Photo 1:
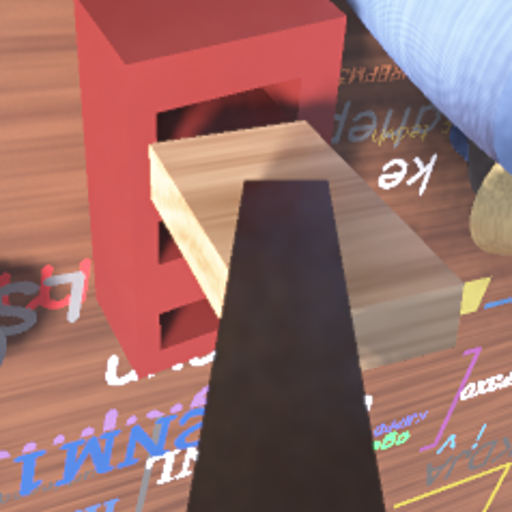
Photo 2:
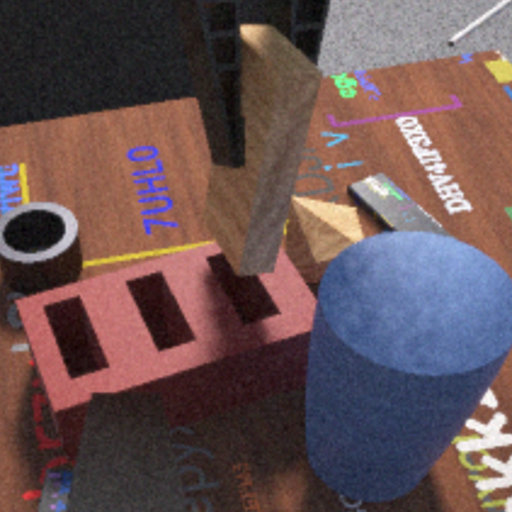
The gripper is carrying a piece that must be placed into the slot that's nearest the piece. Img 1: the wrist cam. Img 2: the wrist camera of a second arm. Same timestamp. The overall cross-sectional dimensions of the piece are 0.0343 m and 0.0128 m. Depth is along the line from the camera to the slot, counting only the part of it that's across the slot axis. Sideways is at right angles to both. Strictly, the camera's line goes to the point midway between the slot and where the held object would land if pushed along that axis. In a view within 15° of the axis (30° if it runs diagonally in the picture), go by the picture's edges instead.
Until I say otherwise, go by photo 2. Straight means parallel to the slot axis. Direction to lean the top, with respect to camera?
Toward the camera.
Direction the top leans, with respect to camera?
Away from the camera.
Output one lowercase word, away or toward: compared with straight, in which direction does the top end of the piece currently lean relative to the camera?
away
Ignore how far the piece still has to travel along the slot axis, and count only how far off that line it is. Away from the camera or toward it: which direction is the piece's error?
Away from the camera.
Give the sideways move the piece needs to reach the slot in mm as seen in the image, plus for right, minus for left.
+3 mm
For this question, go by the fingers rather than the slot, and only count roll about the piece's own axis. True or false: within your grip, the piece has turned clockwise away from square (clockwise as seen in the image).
True
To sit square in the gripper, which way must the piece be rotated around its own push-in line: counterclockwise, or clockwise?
It must be rotated counterclockwise, by 2.5 degrees.
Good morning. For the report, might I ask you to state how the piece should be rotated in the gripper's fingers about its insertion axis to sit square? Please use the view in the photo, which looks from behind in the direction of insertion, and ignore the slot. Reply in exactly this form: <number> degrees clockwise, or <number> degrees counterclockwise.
2.5 degrees counterclockwise
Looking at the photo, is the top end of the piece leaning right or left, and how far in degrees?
Right, 6.8°
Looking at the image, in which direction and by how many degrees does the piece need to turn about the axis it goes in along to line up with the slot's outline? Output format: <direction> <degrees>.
counterclockwise 2.6
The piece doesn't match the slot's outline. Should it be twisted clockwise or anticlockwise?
anticlockwise
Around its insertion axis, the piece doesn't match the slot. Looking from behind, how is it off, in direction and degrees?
Clockwise by 2.6°
